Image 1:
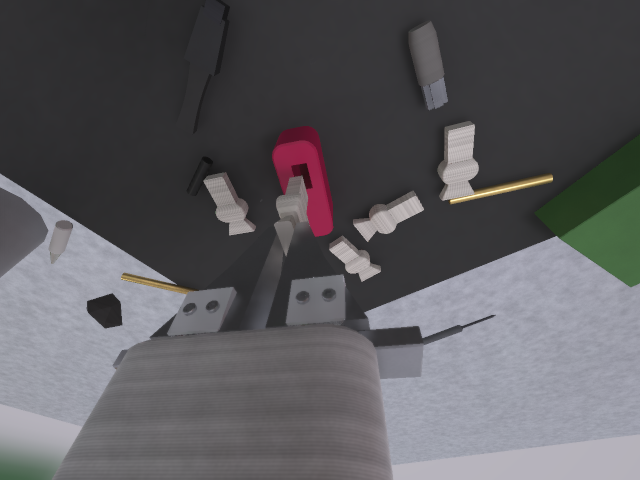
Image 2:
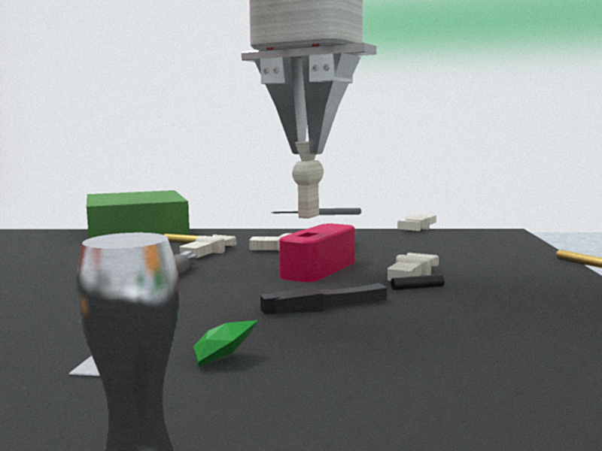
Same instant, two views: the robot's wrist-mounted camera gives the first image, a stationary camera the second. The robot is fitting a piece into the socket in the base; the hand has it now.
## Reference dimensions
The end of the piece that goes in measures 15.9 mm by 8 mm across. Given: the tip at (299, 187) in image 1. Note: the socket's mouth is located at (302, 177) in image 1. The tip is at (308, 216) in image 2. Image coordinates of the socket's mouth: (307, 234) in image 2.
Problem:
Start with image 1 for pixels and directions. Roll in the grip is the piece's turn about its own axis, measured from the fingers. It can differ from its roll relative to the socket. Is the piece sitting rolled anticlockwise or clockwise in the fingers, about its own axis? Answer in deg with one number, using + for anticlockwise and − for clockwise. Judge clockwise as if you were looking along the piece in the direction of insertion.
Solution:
0
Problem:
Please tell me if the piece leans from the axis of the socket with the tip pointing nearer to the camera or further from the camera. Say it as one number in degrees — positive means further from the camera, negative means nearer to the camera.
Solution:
0
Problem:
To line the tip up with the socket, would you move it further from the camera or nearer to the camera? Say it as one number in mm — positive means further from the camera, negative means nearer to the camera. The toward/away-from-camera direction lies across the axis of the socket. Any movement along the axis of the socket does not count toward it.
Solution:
-1
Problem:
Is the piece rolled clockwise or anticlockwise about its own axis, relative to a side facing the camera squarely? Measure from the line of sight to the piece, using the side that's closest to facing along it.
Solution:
Anticlockwise
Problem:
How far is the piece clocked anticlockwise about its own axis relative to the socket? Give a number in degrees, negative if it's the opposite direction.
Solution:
0
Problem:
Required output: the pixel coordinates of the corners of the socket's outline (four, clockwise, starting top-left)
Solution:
(291, 165), (306, 163), (312, 188), (298, 190)
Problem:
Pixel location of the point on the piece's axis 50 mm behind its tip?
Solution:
(289, 238)
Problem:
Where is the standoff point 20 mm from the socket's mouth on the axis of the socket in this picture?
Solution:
(299, 192)
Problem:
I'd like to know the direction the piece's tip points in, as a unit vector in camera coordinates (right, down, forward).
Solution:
[0.04, -0.64, 0.77]
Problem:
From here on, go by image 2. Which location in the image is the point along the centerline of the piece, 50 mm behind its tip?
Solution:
(307, 145)
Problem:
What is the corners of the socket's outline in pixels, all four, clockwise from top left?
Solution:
(295, 236), (307, 231), (320, 233), (307, 237)
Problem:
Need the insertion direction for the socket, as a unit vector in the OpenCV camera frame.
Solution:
[0.01, 0.99, 0.17]
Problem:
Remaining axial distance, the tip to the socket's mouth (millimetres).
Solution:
13 mm
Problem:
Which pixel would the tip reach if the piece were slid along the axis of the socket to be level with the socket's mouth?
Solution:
(308, 234)
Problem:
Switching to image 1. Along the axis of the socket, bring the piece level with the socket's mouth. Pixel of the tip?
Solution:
(301, 177)
